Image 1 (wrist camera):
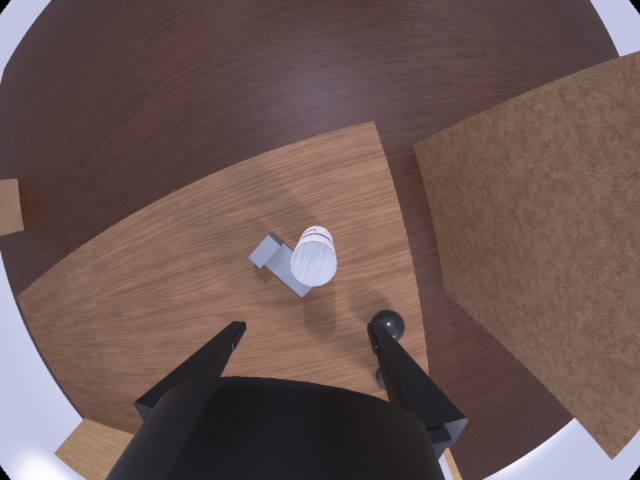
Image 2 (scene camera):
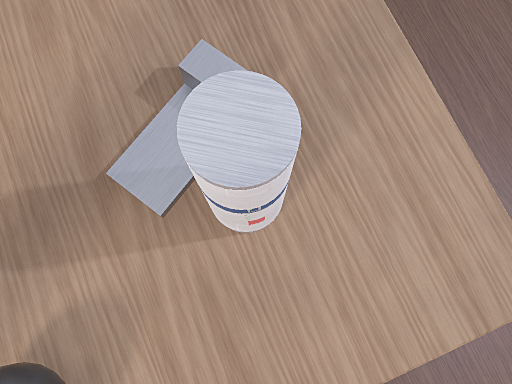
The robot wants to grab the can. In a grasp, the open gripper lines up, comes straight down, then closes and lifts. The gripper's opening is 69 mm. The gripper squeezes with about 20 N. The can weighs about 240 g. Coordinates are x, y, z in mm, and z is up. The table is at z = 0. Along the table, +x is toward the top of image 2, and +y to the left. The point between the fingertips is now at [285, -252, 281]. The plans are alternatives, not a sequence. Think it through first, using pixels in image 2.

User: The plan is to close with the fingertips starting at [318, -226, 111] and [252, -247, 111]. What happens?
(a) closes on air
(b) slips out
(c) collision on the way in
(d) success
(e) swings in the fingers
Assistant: Open fingertips: [202, 84] and [245, 215]
Their height above the table: 111 mm
Way in: clear.
The fingers overlap it by 23 mm from their tips.
Width at the pads: 50 mm
Once gripped, the pads press on it about 15° from head-on.
Weight: about 240 g
Center of mass: [243, 170], 8 mm horizontally from the middle of where it's gripped
The pads can hold that.
Answer: d

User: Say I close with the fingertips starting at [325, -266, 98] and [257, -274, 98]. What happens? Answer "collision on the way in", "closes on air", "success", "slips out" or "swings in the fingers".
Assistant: Open fingertips: [282, 82] and [300, 210]
Their height above the table: 98 mm
Way in: clear.
The fingers overlap it by 36 mm from their tips.
They meet a corner or a slope.
That's too steep for friction to hold.
Answer: slips out

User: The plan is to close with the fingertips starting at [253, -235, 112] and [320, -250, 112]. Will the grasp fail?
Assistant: Open fingertips: [217, 213] and [251, 79]
Their height above the table: 112 mm
Way in: clear.
The fingers overlap it by 22 mm from their tips.
Width at the pads: 52 mm
Once gripped, the pads press on it head-on.
Weight: about 240 g
Center of mass: [243, 170], 3 mm horizontally from the middle of where it's gripped
The pads can hold that.
Answer: No.

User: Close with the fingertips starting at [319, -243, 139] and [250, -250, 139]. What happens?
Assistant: Open fingertips: [234, 51] and [250, 207]
Their height above the table: 139 mm
Way in: clear.
Between the pads: nothing. They close 5 mm short of it.
Answer: The fingers miss it, and close on air.

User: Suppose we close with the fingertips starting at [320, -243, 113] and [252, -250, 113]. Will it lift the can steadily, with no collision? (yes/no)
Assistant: Open fingertips: [236, 77] and [251, 215]
Their height above the table: 113 mm
Way in: clear.
The fingers overlap it by 21 mm from their tips.
Width at the pads: 52 mm
Once gripped, the pads press on it head-on.
Weight: about 240 g
Center of mass: [243, 170], 1 mm horizontally from the middle of where it's gripped
The pads can hold that.
Answer: yes
